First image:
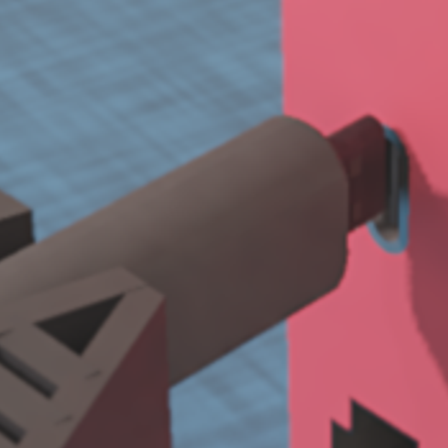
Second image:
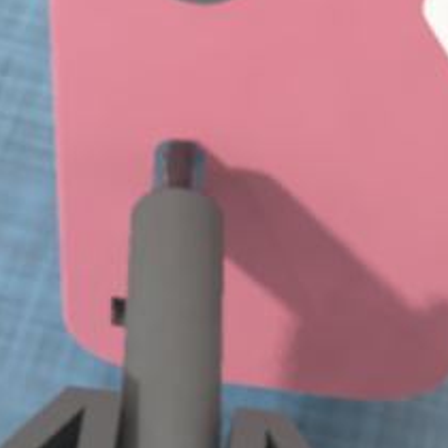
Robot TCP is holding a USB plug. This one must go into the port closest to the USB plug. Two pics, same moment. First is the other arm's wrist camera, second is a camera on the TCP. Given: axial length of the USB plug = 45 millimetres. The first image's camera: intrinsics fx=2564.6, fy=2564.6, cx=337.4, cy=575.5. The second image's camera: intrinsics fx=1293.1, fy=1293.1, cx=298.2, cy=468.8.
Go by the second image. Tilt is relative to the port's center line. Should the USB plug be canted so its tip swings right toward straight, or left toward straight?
Right

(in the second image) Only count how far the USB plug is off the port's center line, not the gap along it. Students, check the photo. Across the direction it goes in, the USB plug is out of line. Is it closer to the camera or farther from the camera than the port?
Closer

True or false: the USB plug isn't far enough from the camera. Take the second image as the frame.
True
